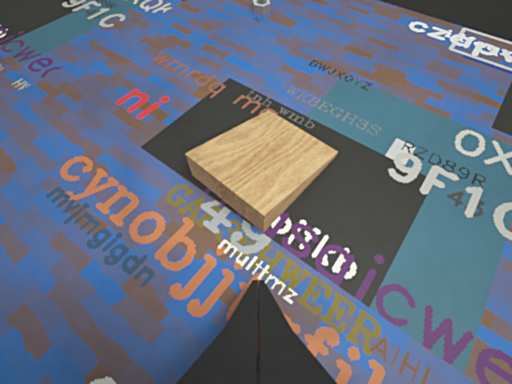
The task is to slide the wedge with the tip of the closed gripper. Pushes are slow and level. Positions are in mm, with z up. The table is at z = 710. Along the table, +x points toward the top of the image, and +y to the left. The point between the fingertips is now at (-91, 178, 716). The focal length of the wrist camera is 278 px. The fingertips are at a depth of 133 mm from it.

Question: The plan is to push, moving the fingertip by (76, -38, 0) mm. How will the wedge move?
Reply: It slides, and turns counterclockwise by about 10° (seen from above).
